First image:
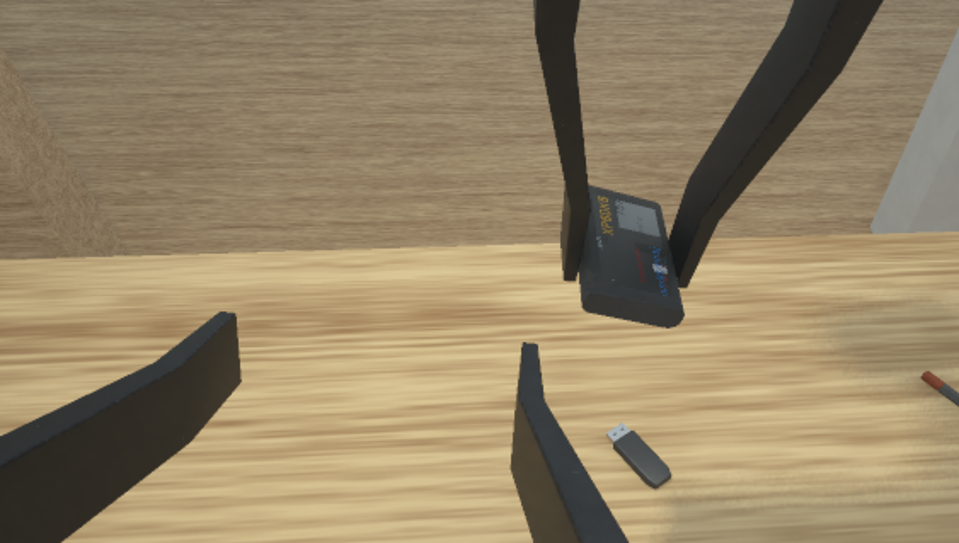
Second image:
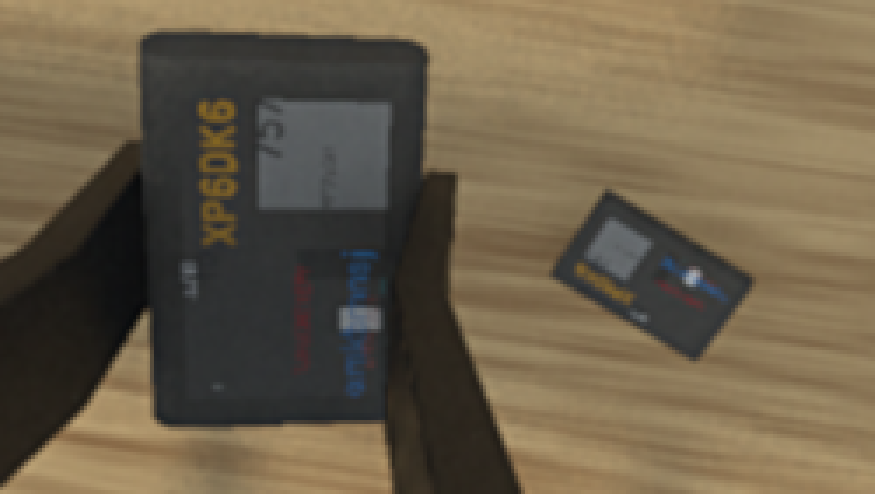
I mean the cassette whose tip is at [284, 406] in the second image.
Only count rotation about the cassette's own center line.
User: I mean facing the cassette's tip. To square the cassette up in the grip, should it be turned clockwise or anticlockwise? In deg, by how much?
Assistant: anticlockwise, 12°
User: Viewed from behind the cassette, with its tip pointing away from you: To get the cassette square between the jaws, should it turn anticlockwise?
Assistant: no
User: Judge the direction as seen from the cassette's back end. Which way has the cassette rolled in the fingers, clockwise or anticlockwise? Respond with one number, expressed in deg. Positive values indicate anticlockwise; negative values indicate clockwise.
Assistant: 12
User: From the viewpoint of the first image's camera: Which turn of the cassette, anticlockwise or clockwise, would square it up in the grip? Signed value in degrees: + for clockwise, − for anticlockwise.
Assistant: -12
